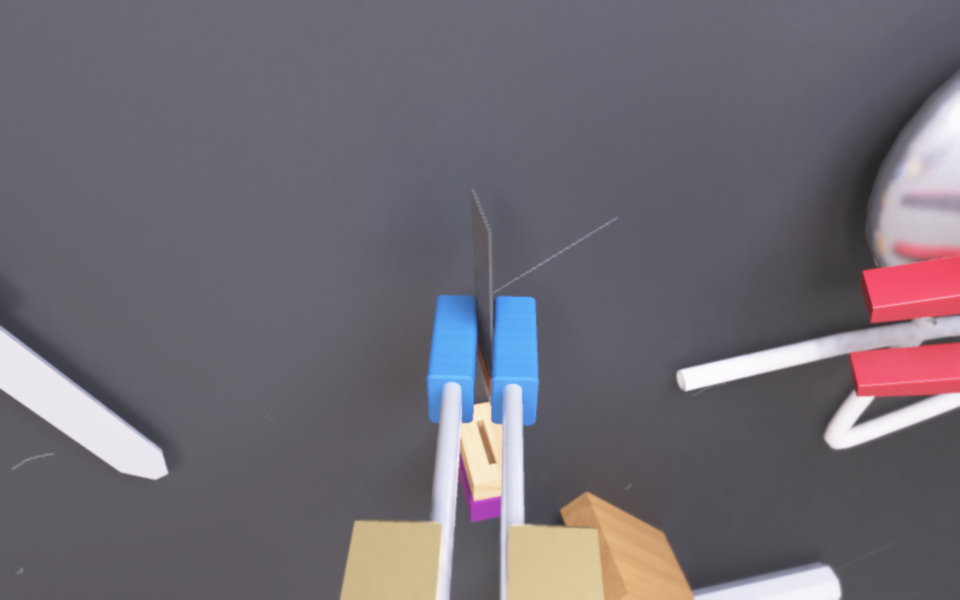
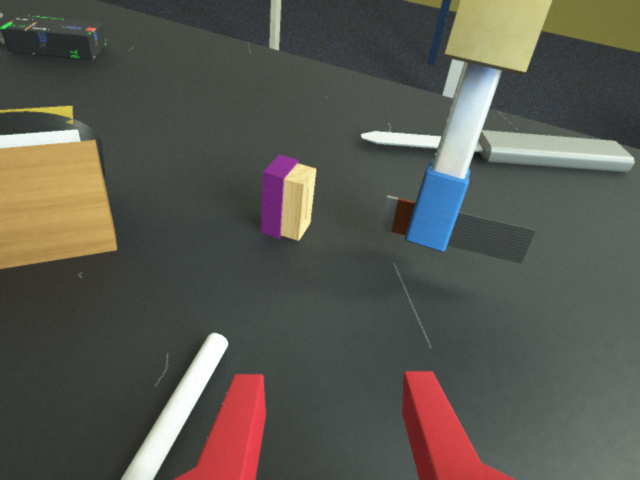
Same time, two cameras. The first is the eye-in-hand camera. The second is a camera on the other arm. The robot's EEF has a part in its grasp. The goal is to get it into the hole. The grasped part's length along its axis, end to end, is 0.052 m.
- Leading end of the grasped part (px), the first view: [485, 383]
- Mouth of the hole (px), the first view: [485, 440]
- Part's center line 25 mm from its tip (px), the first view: [483, 309]
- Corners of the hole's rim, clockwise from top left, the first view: [475, 419], [482, 418], [496, 462], [488, 464]
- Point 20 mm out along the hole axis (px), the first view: [486, 391]
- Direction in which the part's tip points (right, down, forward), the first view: [0.03, 0.72, 0.69]
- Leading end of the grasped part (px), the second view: [384, 212]
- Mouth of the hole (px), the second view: [307, 205]
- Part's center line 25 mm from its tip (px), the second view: [451, 228]
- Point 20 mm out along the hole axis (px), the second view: [355, 219]
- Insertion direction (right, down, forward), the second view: [-0.93, -0.29, 0.21]
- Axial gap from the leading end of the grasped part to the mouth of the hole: 29.7 mm
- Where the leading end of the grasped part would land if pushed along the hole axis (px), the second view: [310, 191]
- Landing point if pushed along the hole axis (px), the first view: [484, 457]
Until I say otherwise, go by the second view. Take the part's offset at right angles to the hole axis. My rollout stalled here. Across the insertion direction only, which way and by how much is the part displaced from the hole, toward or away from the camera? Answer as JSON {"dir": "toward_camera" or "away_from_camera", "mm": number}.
{"dir": "toward_camera", "mm": 1.9}
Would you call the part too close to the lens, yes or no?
Yes
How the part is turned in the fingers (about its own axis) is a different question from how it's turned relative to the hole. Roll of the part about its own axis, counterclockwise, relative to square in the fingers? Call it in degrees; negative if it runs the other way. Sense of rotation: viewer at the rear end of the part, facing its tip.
15.2
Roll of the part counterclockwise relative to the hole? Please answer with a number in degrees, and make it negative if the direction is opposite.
-0.1
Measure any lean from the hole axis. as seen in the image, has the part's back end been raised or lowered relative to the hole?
it's been raised.
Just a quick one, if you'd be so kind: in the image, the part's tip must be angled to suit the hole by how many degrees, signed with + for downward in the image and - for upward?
-2.9°
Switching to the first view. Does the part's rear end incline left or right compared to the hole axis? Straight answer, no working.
Left
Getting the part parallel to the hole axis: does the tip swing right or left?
Left
